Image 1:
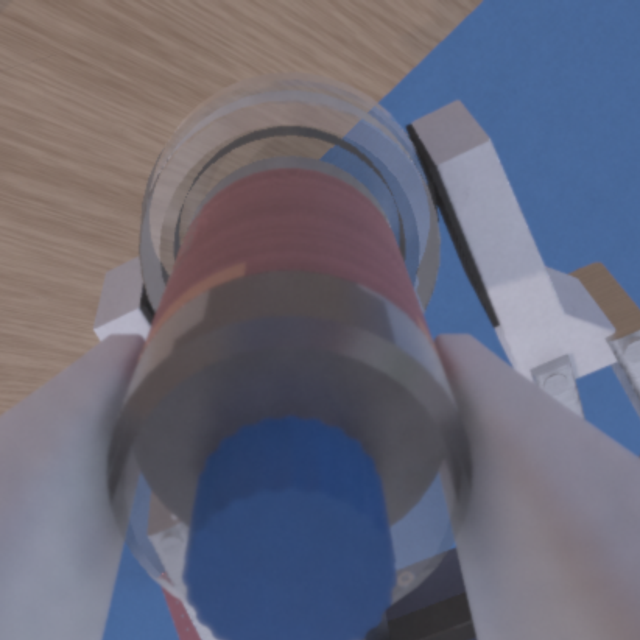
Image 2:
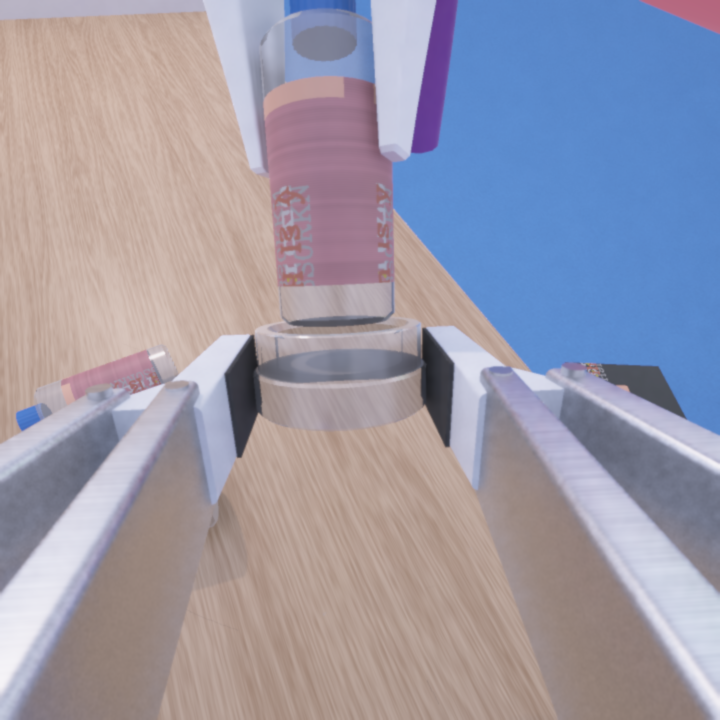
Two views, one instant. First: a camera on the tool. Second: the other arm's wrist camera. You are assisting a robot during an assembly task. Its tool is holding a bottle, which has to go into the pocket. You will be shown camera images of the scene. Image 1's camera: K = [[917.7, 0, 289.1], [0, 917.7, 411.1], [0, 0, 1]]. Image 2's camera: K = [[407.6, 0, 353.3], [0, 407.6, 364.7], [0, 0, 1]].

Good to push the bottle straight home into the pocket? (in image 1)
Yes. It's lined up and straight, so push it straight in.
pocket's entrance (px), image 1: (289, 258)
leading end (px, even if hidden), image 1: (289, 260)
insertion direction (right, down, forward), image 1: [0.00, -0.45, 0.89]
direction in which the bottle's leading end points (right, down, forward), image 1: [0.00, -0.45, 0.89]
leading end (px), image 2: (338, 320)
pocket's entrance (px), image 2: (338, 324)
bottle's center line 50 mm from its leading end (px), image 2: (329, 136)
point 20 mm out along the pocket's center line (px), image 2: (334, 255)
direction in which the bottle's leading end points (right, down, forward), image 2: [0.04, 0.98, 0.21]
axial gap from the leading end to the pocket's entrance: 0.0011 m
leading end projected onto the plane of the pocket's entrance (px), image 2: (338, 324)
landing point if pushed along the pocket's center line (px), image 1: (289, 258)
